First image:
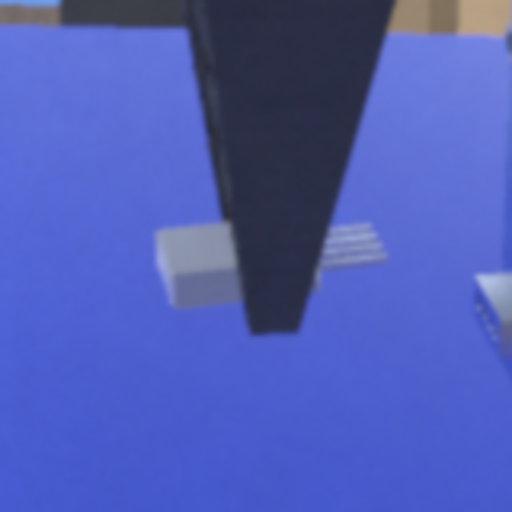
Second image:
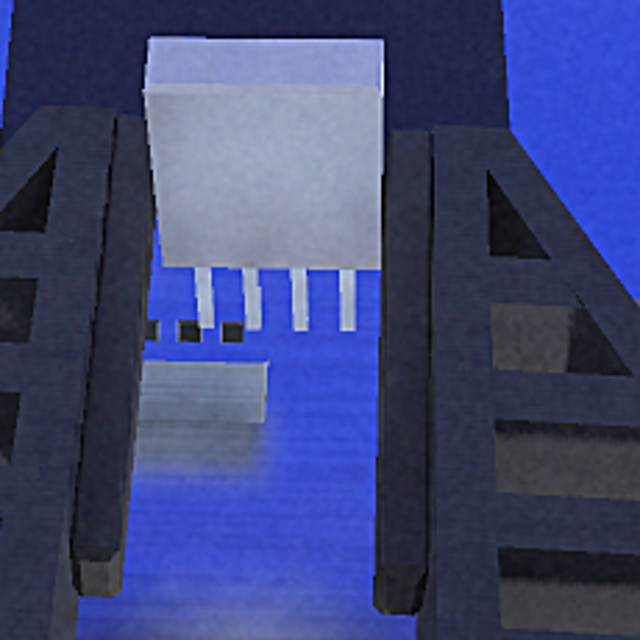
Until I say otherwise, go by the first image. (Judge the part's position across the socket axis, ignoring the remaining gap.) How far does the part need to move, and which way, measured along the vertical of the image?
7.4 mm toward the bottom
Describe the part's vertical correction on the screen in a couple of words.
Move it down
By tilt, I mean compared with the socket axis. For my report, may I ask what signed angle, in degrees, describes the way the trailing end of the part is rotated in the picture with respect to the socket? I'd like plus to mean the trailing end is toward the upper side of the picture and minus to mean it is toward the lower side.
-5°
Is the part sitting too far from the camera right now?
Yes
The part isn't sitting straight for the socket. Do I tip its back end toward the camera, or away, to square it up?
Away
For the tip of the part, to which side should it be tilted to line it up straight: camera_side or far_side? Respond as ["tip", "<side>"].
["tip", "camera_side"]
